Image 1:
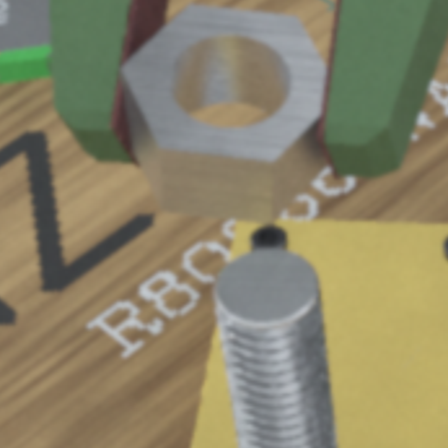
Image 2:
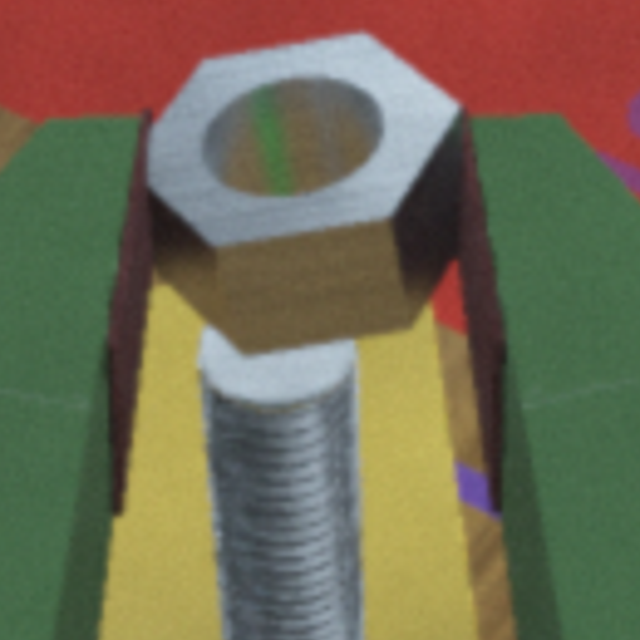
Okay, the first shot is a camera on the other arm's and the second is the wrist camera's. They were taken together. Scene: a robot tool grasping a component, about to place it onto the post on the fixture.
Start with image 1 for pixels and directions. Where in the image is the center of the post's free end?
(266, 285)

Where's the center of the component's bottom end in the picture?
(229, 147)

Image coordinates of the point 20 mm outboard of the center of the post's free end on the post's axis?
(247, 148)

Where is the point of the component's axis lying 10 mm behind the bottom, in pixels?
(230, 82)

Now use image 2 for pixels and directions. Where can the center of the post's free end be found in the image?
(276, 344)

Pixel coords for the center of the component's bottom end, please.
(318, 249)

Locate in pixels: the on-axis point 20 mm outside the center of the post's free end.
(265, 152)

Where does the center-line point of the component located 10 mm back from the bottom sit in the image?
(293, 137)

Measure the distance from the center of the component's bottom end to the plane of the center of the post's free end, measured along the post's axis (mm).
15.3

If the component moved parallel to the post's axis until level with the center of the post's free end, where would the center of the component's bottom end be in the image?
(323, 394)

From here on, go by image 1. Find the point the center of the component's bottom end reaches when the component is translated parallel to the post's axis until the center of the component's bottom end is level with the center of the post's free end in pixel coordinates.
(244, 250)

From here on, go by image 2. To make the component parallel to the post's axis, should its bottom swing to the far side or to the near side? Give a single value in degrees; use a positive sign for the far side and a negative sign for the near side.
6

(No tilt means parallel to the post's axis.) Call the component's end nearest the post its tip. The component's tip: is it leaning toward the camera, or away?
toward

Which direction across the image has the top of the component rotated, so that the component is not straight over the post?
Left

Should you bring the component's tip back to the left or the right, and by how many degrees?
The left, 8°

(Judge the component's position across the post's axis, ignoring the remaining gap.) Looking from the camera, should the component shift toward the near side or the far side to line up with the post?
Far side

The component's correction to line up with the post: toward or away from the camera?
Away

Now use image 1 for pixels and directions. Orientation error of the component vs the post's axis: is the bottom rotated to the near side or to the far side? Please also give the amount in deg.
7° to the far side

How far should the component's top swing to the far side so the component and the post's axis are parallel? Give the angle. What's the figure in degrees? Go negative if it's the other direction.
7
